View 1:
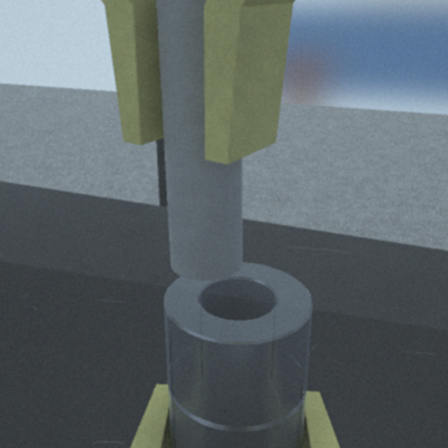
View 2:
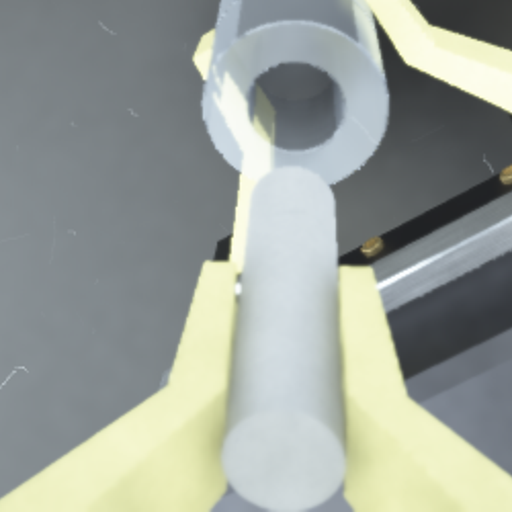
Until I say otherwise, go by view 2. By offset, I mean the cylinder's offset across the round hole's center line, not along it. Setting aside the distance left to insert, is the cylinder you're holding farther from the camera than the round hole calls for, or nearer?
Farther
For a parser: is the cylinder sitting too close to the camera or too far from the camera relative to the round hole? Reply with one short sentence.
It is too far from the camera.
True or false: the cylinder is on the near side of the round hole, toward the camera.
False
